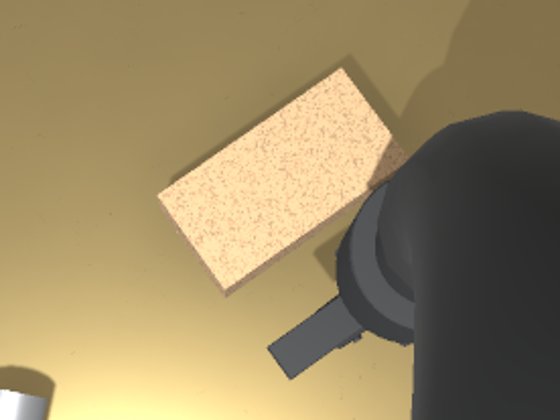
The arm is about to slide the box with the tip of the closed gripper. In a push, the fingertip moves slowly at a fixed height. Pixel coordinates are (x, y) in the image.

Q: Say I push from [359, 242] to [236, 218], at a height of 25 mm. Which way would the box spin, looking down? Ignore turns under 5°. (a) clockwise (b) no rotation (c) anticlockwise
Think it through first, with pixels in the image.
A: In the image, it goes mostly left.
The center of mass is at [282, 185]. Projected to the push's height, it's at [283, 181].
The push's line passes below the center of mass.
Pushing left, below the center of mass, turns it clockwise.
Answer: a
